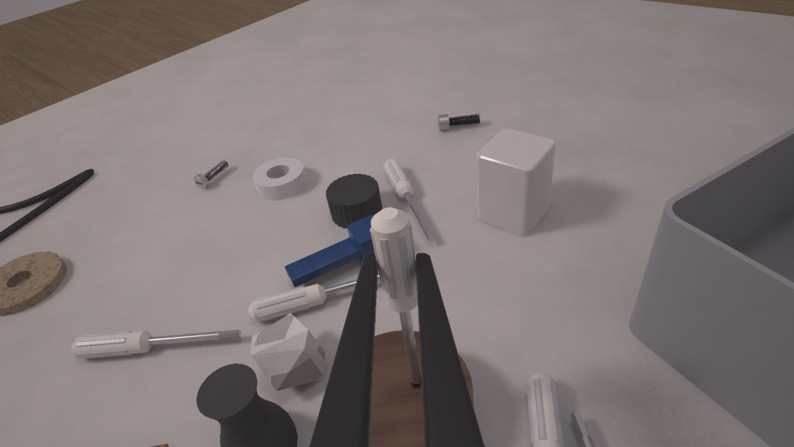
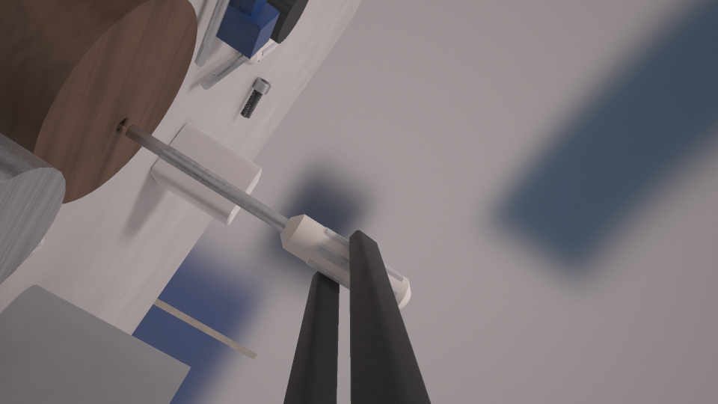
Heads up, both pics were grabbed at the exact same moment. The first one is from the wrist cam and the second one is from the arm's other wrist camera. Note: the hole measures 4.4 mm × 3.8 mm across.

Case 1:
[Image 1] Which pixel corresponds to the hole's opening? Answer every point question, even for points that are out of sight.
(416, 383)

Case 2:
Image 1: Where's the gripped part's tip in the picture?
(416, 380)

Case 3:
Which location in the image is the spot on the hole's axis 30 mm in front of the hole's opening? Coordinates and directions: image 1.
(409, 338)

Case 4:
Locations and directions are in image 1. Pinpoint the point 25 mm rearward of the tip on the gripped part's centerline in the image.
(410, 343)

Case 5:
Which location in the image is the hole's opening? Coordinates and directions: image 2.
(122, 125)

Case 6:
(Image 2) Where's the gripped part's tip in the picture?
(129, 130)

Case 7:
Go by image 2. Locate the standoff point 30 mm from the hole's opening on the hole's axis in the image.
(225, 189)

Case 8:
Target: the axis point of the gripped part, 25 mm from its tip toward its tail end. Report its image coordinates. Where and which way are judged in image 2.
(215, 183)

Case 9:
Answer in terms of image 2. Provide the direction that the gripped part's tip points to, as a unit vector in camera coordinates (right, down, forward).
[-0.83, -0.53, -0.16]

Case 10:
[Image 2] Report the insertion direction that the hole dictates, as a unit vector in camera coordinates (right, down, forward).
[-0.83, -0.53, -0.16]

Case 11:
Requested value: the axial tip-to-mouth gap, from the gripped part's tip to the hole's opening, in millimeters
2

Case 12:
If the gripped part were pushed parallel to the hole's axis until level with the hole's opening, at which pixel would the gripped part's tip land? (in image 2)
(122, 125)

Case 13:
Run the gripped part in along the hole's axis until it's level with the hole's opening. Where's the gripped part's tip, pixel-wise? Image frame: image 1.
(416, 383)

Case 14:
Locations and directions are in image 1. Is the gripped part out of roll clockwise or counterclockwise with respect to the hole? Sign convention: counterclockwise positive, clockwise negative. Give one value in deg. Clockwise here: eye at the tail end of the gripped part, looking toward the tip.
-6

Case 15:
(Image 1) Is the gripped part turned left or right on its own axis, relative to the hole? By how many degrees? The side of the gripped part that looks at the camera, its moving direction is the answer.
6° left

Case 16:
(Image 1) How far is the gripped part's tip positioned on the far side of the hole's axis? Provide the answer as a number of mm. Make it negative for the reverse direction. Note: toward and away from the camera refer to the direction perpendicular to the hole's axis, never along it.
0

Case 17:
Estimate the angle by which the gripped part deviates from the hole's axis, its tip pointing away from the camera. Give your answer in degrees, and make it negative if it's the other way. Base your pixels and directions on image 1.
0
